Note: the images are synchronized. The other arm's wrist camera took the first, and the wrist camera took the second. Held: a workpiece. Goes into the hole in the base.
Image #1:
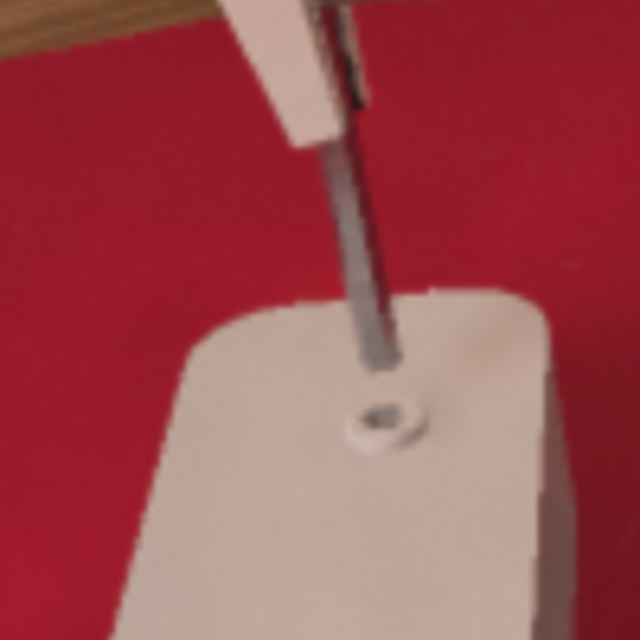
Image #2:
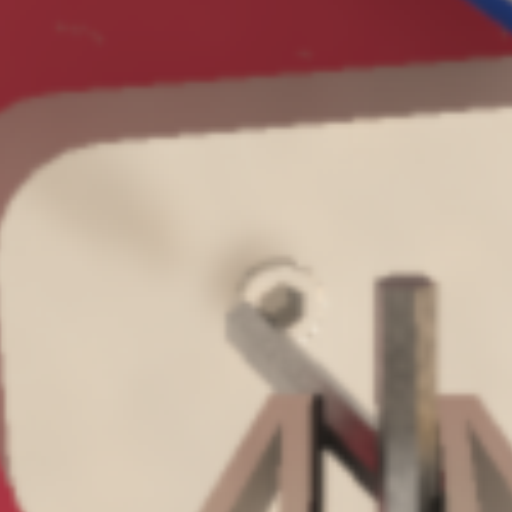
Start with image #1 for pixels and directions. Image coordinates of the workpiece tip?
(382, 363)

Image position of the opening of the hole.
(384, 417)

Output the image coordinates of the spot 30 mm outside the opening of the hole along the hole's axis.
(340, 204)

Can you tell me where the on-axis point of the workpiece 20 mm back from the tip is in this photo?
(353, 223)

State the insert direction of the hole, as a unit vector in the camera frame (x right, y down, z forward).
[0.06, 0.84, 0.55]

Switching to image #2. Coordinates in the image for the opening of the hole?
(281, 307)

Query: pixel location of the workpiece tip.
(244, 323)

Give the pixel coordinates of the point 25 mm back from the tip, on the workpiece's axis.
(315, 396)

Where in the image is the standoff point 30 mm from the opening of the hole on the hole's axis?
(371, 392)

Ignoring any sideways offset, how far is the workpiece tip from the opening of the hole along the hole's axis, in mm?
4.2 mm

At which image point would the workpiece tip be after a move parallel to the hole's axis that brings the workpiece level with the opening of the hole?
(234, 312)

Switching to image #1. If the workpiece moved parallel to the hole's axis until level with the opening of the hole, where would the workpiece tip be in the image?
(387, 391)

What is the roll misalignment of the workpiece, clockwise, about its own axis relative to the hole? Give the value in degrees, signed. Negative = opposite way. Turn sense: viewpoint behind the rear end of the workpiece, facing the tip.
0

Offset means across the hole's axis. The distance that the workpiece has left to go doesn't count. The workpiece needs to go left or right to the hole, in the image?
Left

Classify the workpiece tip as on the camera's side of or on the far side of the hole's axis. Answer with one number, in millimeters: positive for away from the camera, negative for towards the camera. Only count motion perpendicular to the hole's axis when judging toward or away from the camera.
5.1

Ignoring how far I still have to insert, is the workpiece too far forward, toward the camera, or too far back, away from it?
It's too far back.

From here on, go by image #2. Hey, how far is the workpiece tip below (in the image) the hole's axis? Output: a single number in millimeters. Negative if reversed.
0.2
